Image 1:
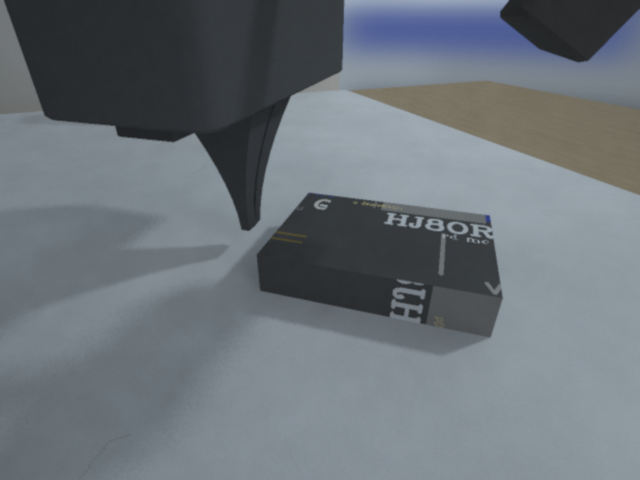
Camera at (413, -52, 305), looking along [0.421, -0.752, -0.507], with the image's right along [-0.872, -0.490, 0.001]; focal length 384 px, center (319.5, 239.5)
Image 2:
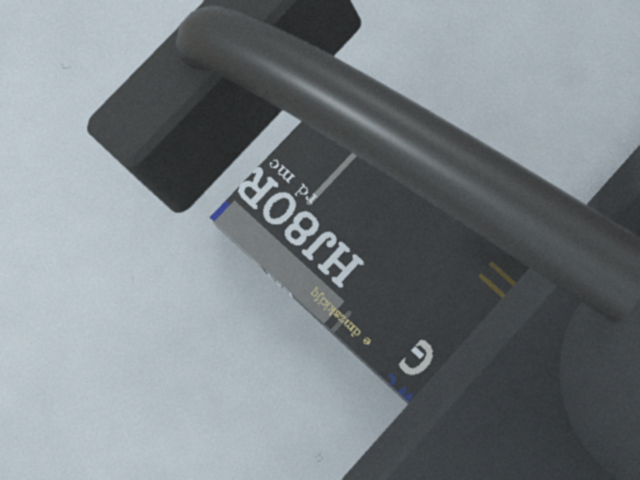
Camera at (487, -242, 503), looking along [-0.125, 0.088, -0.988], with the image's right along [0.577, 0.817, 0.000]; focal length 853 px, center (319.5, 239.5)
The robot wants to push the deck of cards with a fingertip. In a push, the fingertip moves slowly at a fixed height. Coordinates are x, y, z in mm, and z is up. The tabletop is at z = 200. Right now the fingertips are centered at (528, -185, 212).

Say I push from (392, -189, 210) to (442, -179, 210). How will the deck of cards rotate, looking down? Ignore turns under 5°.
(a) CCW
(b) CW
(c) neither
b
